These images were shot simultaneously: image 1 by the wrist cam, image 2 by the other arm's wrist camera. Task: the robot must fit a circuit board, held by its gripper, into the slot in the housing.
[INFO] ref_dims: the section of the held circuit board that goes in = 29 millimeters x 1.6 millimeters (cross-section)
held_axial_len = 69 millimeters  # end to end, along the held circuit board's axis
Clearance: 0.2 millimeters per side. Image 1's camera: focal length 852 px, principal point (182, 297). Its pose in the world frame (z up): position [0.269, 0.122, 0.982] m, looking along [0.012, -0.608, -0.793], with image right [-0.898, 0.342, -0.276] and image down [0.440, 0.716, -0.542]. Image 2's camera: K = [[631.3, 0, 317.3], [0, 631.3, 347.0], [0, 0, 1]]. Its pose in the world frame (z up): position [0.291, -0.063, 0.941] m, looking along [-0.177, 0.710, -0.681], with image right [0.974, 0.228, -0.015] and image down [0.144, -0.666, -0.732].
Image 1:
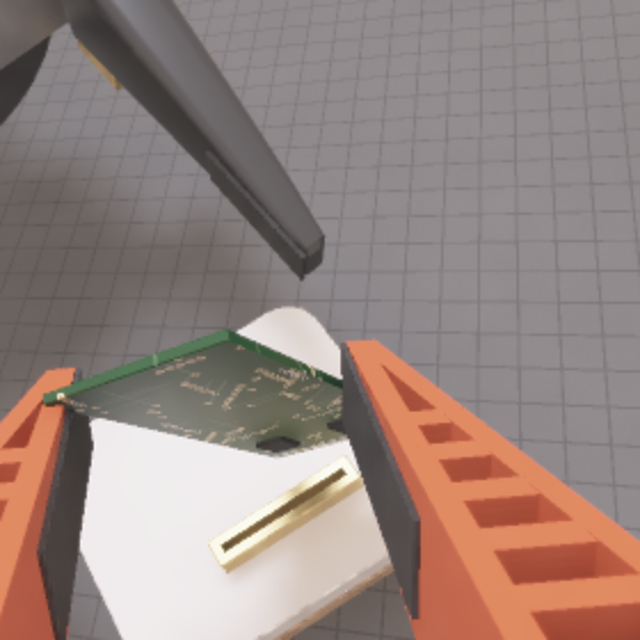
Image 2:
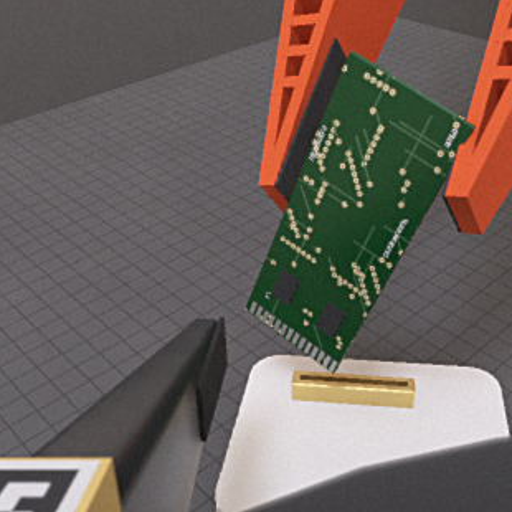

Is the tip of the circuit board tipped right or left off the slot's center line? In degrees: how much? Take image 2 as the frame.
22.1° left
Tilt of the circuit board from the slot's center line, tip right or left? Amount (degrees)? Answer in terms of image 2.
22.1° left
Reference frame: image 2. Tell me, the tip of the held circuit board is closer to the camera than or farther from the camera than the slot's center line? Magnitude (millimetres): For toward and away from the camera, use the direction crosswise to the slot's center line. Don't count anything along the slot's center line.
0.5 mm farther
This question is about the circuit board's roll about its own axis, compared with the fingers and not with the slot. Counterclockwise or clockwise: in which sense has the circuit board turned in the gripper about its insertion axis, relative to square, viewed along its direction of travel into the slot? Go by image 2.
Counterclockwise
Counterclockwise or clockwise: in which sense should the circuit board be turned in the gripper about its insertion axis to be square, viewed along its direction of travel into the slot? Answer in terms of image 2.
Clockwise
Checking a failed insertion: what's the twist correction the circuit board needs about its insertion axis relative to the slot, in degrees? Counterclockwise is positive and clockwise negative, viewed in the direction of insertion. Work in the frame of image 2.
24.5°
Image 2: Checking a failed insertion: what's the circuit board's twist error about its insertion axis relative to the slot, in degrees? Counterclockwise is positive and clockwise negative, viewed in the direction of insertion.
-24.5°
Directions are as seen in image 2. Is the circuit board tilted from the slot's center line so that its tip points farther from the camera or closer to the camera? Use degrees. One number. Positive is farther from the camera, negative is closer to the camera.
2.9
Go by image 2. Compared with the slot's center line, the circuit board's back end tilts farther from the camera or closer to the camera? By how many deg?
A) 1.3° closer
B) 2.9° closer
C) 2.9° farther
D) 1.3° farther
B
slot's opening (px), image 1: (283, 509)
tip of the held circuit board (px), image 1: (345, 437)
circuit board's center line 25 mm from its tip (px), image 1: (286, 418)
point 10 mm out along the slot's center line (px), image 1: (276, 495)
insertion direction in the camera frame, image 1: [0.24, 0.48, 0.84]
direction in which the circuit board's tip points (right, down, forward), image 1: [0.55, 0.25, 0.80]
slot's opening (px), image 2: (353, 380)
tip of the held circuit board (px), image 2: (289, 340)
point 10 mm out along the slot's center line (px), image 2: (354, 351)
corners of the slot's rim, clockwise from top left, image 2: (300, 374), (407, 381), (407, 386), (299, 379)
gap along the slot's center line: 13.5 mm
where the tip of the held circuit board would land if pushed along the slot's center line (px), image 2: (291, 379)
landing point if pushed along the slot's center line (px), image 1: (350, 460)
